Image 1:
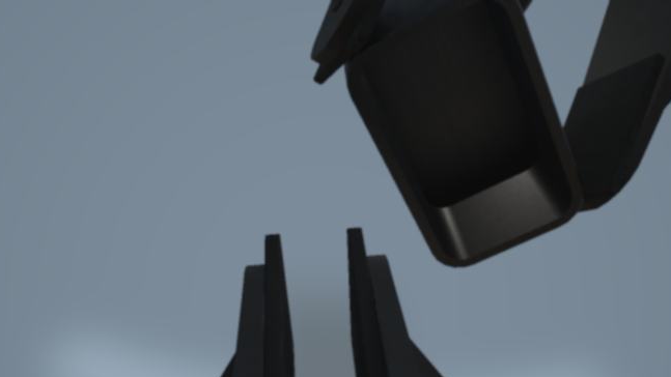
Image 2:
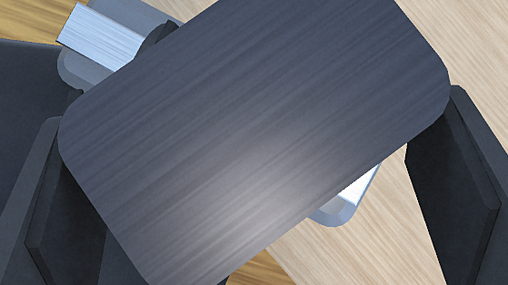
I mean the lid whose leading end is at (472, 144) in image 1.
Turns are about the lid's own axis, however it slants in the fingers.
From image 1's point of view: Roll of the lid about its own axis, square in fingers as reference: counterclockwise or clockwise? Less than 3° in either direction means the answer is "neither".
Clockwise
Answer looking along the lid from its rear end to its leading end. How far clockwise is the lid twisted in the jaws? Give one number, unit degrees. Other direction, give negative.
-32
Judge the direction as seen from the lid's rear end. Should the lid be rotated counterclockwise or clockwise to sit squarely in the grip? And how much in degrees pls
Clockwise, 32°
